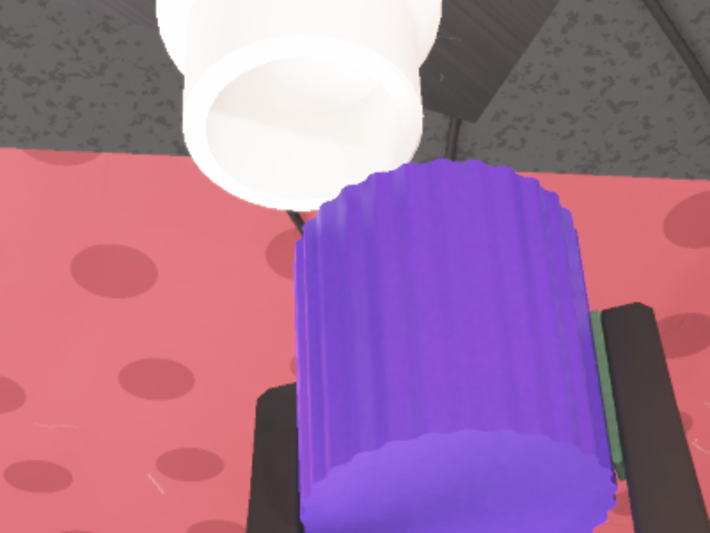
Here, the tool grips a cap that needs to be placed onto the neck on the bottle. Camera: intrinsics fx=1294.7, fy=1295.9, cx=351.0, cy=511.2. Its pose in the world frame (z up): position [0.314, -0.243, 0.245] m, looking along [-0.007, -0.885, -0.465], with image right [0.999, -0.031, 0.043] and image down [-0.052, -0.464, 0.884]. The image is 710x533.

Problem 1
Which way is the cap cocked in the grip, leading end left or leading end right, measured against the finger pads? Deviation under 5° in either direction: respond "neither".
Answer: neither
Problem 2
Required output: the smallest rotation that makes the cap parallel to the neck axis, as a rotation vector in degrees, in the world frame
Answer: [0, 0, 0]
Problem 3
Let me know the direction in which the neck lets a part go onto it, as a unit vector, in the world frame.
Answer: [0.00, 0.00, -1.00]
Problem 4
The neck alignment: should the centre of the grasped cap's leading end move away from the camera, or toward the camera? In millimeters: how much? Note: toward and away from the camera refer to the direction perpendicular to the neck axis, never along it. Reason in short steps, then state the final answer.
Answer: Leading end at [435, 259], neck at [303, 133]
Gap along the axis ≈ 10.4 mm
Pushed straight on, it lands at [428, 186]
Its miss has a component of 61.9 px away from the camera
Scale that way ≈ 6.42 px/mm
Offset = 61.9 / 6.42 = 9.6 mm
=> toward, 9.6 mm
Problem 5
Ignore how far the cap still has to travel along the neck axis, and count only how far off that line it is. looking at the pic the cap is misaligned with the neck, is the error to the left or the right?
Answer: to the right
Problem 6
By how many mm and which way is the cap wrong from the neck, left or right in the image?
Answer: 13.3 mm right
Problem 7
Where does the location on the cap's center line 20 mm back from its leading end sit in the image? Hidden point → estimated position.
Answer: [449, 414]
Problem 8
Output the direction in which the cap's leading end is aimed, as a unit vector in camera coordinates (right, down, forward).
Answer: [-0.04, -0.88, 0.47]
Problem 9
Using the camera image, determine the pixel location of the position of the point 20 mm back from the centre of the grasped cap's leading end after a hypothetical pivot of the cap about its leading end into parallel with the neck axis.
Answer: [449, 414]
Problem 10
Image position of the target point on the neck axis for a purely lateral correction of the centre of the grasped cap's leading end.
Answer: [306, 208]
